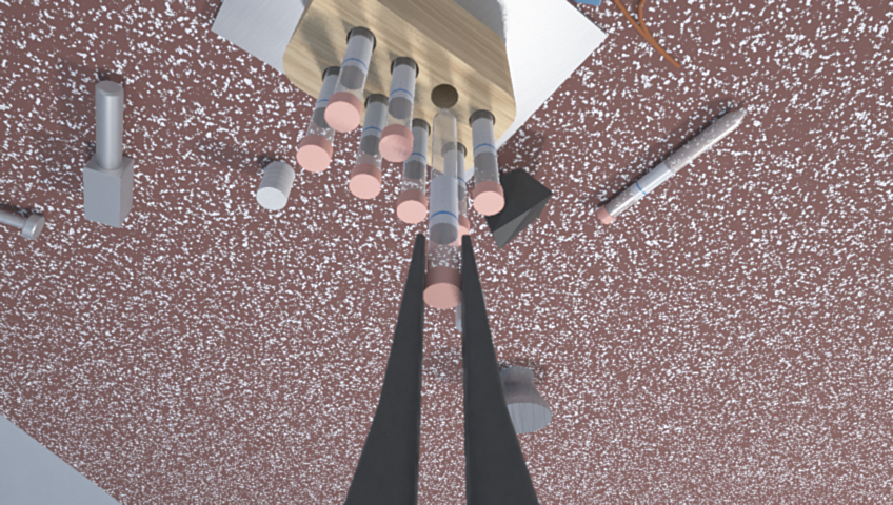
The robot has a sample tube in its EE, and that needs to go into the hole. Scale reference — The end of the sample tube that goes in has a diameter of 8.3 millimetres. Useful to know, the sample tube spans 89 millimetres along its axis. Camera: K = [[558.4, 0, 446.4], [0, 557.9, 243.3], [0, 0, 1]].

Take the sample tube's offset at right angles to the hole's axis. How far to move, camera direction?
0.8 mm toward the camera.
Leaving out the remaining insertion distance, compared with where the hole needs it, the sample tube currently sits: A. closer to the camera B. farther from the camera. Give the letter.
B
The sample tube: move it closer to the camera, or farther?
Closer
